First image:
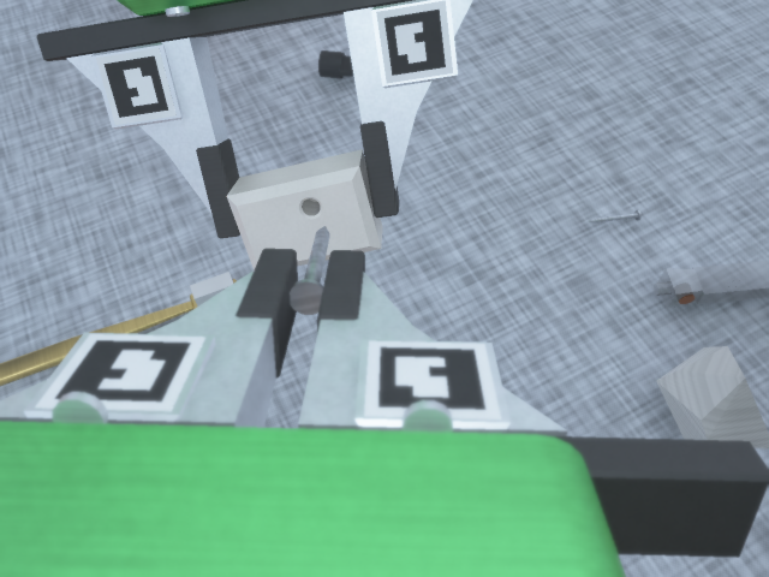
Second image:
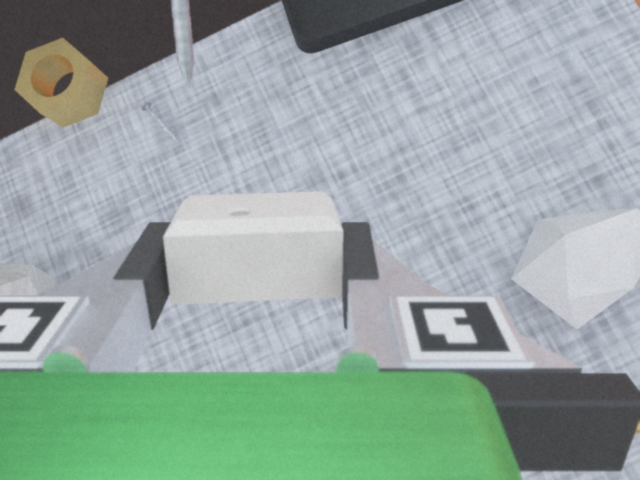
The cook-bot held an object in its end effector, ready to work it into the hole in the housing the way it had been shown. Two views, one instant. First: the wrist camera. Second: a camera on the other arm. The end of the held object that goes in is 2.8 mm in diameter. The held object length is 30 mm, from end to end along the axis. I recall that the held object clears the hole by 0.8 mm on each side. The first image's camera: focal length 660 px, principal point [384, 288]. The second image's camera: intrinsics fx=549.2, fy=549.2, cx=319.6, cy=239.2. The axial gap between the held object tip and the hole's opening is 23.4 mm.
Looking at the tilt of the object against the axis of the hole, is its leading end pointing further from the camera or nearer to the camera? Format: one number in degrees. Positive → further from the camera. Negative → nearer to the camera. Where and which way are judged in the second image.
-1
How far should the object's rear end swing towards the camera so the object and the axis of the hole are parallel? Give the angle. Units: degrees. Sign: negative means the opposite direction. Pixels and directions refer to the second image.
1
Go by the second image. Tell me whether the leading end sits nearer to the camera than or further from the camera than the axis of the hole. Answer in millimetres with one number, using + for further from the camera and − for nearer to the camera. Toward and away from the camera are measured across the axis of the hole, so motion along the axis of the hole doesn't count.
-2.7
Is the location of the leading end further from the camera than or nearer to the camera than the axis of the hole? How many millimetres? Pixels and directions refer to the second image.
2.7 mm nearer
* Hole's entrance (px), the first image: [310, 208]
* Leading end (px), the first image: [324, 226]
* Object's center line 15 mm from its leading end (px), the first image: [317, 259]
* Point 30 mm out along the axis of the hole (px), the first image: [291, 263]
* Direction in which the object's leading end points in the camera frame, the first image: [0.01, -0.47, 0.88]
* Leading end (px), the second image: [188, 88]
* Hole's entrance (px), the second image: [239, 211]
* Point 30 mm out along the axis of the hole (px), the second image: [228, 47]
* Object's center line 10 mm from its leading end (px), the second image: [182, 25]
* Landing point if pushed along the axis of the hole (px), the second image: [200, 218]
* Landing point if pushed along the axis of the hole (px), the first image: [335, 187]
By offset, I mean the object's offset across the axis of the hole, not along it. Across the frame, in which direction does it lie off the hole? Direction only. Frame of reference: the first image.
right
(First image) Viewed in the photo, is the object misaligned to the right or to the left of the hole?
Right
